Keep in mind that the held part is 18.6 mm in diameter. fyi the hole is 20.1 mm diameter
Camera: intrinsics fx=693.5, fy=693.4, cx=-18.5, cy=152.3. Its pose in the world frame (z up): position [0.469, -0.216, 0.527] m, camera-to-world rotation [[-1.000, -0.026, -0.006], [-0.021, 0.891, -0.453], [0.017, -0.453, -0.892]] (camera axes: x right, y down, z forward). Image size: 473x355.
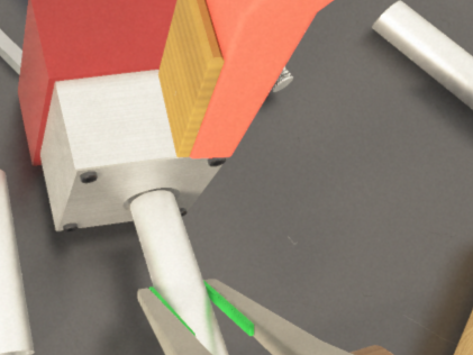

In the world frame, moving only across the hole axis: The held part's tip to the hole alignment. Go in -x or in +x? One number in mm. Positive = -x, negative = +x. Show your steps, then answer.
Move right ≈ 0.0 mm, along [-0.93, -0.16, 0.32]
Move away from the camera ≈ 0.7 mm, along [-0.32, -0.05, -0.95]
x: 0.0 × -0.93 + 0.7 × -0.32 = -0.2 mm
Final answer: 0.2
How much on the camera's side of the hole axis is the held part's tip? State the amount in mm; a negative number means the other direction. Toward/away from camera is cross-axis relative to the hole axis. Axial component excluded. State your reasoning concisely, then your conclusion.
Leading end at (152, 202), hole at (151, 199)
Gap along the axis ≈ 1.4 mm
Pushed straight in, it lands at (151, 199)
Its miss has a component of 0.6 px towards the camera
Scale that way ≈ 0.82 px/mm
Offset = 0.6 / 0.82 = 0.7 mm
Final answer: 0.7
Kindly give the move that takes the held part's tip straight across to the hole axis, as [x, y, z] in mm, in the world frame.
[-0.2, 0.0, -0.7]
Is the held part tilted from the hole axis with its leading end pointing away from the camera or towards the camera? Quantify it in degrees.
8° away
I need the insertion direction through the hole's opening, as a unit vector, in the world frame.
[0.17, -0.99, 0.00]
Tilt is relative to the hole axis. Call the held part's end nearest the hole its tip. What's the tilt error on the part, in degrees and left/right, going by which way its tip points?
2° left
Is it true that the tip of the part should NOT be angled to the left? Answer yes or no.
yes
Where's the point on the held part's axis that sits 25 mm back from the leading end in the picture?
(169, 256)
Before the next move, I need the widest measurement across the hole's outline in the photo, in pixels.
49
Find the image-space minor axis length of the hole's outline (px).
16
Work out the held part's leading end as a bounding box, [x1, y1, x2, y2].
[130, 190, 174, 213]
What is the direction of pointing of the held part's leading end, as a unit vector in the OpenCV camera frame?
[-0.14, -0.82, 0.56]
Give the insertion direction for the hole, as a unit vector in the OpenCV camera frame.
[-0.15, -0.88, 0.45]
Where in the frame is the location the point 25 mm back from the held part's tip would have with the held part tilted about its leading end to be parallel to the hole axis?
(168, 259)
